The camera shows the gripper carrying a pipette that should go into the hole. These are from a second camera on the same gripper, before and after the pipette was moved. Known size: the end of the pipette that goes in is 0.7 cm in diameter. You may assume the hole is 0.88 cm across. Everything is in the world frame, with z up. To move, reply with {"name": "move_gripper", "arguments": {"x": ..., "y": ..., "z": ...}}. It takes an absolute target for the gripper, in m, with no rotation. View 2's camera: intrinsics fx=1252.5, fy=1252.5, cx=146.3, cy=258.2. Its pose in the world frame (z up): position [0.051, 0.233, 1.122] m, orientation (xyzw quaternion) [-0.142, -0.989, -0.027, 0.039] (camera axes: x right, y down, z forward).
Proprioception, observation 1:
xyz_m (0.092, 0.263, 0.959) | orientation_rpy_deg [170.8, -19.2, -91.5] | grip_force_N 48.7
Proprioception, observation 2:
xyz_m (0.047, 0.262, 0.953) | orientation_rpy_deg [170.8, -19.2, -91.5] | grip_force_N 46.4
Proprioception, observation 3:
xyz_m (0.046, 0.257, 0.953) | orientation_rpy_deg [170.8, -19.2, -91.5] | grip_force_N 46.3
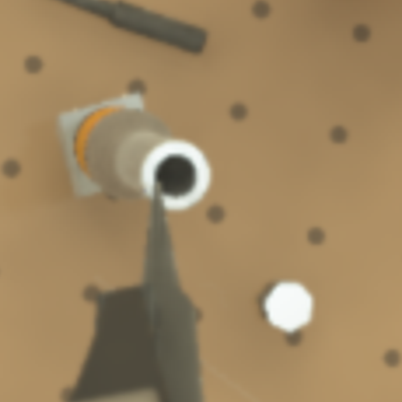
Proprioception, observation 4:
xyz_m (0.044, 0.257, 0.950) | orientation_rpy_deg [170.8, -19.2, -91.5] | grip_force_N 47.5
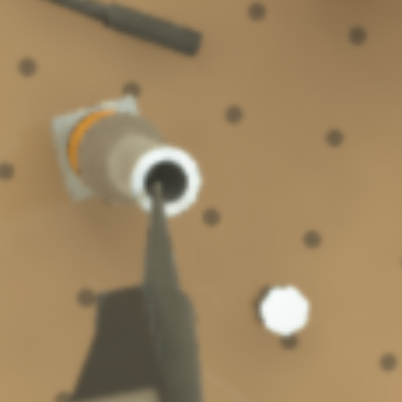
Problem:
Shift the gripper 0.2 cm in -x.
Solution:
{"name": "move_gripper", "arguments": {"x": 0.042, "y": 0.257, "z": 0.950}}
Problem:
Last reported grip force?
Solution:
47.5 N
